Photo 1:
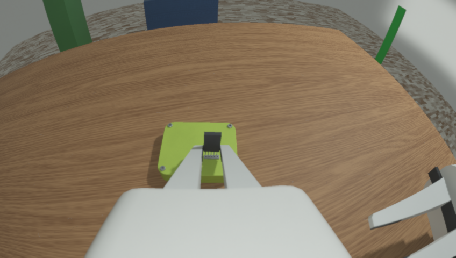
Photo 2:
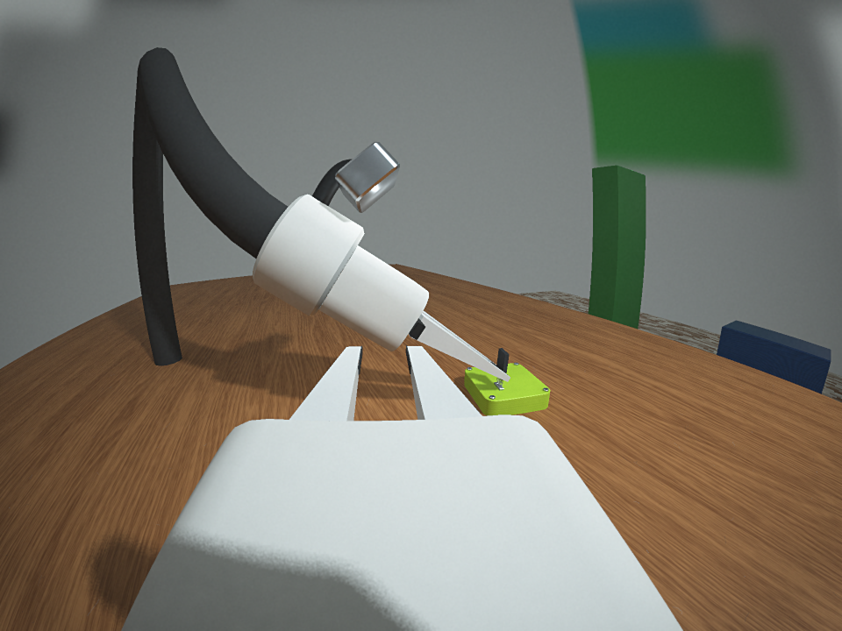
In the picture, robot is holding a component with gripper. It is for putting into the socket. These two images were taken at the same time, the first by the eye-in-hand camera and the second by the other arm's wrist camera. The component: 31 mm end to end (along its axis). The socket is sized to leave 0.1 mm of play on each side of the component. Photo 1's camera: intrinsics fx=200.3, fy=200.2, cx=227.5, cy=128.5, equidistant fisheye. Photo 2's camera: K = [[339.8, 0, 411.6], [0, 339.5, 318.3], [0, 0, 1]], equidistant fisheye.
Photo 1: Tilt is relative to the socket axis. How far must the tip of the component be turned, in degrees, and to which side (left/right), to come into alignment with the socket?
3.1 degrees, right
